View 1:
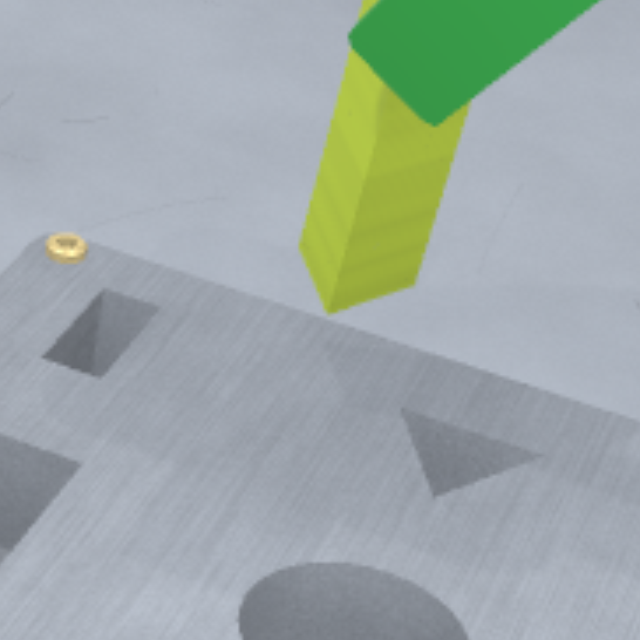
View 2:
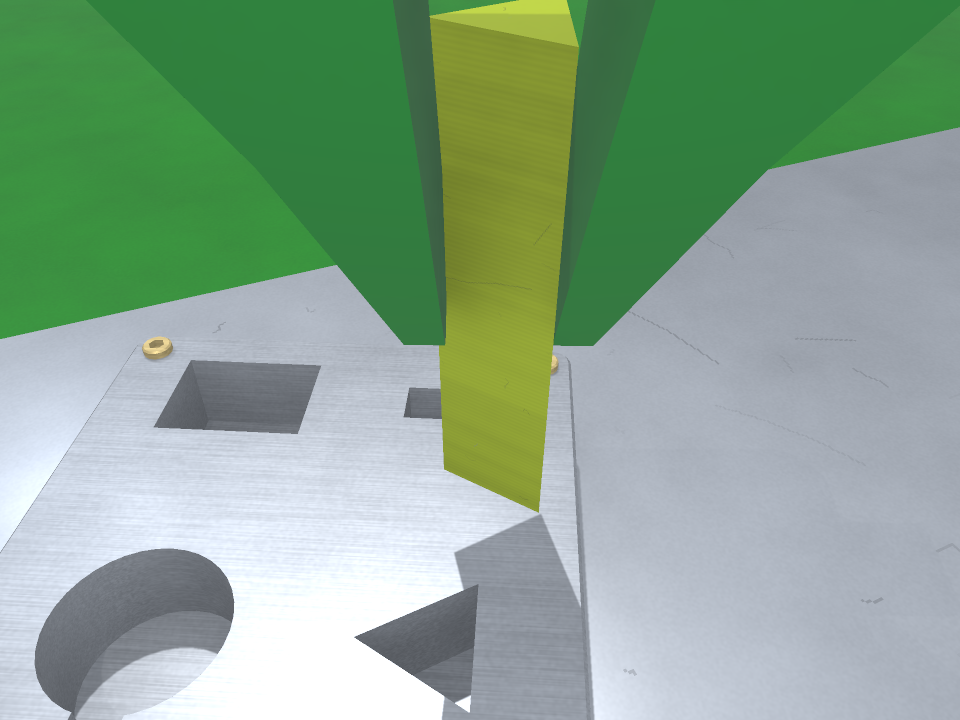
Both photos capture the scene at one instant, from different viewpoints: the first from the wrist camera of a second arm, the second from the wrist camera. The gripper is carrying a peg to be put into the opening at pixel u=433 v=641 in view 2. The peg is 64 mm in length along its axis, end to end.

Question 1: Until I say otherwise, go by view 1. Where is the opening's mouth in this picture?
(459, 452)
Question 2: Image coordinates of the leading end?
(346, 282)
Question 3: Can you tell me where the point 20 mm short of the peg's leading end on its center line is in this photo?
(386, 140)
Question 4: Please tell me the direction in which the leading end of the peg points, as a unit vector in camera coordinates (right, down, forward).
[-0.14, 0.74, 0.66]
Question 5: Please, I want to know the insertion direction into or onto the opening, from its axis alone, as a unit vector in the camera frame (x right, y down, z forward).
[-0.10, 0.75, 0.65]
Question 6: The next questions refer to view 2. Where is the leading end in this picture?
(505, 469)
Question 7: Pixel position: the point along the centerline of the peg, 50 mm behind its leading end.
(517, 157)
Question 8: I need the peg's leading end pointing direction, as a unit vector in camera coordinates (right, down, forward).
[0.00, 0.75, 0.66]
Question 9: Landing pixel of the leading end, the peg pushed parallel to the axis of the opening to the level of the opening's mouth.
(503, 525)
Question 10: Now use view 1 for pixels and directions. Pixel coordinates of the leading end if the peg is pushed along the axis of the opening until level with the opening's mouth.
(326, 368)
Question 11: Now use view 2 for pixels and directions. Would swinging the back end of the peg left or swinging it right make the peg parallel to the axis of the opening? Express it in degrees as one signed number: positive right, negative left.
0
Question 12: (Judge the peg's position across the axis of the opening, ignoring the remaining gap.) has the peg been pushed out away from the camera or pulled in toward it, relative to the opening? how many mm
pushed out away from the camera, 20 mm
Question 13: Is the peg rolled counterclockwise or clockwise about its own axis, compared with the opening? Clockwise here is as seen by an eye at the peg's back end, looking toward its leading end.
Counterclockwise
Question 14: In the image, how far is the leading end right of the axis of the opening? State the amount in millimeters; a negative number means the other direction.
10
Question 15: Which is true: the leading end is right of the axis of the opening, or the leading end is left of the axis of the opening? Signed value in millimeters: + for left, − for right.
-10
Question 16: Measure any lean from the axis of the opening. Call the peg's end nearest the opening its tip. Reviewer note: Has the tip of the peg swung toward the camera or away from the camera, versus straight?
The tip has swung 2° away from the camera.
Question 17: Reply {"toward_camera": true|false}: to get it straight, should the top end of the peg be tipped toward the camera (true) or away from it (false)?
{"toward_camera": false}
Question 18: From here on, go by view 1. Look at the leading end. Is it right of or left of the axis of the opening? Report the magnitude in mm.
Left, 19 mm
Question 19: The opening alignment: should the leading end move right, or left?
Right
